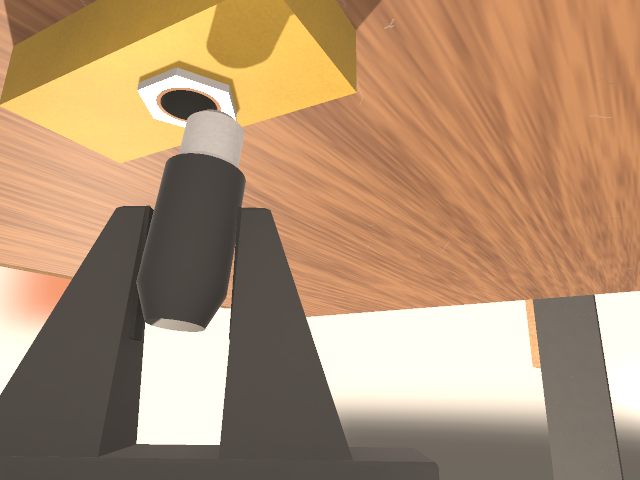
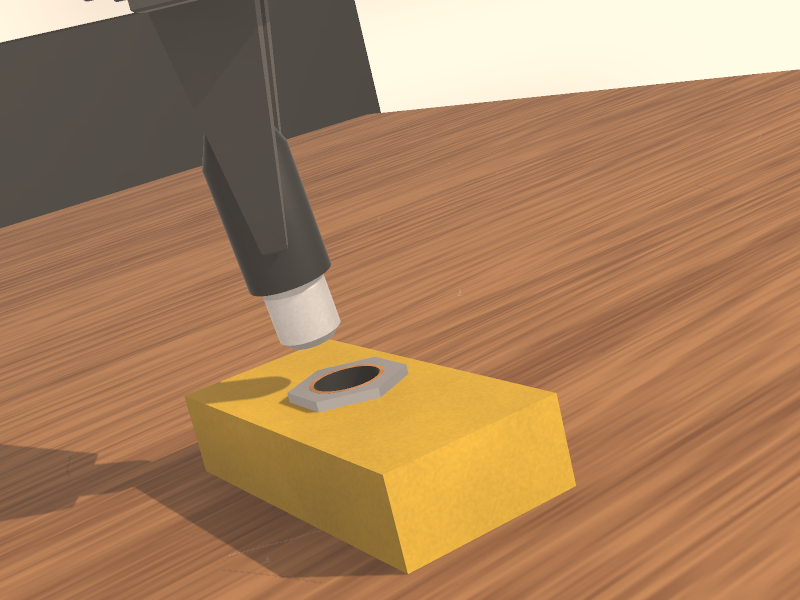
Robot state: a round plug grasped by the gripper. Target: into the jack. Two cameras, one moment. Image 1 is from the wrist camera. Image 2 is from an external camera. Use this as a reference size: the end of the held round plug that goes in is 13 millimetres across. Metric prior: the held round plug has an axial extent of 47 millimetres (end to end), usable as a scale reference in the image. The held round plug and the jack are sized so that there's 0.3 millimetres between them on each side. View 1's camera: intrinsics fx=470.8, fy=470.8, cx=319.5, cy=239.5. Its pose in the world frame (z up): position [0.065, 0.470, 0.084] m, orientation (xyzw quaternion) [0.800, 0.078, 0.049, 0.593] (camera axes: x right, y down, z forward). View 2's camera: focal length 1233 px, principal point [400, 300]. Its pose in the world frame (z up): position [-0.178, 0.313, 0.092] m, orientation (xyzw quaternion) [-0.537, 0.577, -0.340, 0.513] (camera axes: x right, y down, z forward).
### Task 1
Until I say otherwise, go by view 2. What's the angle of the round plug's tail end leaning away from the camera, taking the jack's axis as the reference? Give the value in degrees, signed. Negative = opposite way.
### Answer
-4
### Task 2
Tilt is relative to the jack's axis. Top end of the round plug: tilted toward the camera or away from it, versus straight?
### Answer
Toward
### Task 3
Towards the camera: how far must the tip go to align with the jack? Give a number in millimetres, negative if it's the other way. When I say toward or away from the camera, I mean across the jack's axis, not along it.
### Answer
8.6
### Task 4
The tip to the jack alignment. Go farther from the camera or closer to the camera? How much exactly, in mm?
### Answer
closer, 8.6 mm
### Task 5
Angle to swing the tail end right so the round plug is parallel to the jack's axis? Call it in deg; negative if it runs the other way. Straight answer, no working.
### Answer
6
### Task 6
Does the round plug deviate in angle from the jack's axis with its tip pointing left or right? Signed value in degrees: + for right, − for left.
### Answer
6
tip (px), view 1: [217, 122]
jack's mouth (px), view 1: [189, 106]
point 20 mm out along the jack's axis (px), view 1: [181, 181]
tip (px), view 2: [313, 339]
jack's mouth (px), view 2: [346, 378]
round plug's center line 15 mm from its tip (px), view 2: [288, 272]
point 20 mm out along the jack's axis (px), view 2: [322, 283]
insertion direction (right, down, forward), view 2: [0.23, 0.94, 0.24]
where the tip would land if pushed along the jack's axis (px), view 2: [321, 372]
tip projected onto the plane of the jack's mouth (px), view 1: [219, 94]
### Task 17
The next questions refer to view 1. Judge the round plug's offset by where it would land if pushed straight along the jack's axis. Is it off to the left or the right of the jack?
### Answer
right
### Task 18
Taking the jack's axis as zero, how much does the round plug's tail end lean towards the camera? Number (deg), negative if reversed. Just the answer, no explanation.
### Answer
4
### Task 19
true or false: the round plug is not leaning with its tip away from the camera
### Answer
false
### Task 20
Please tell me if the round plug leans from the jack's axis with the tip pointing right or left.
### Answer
right
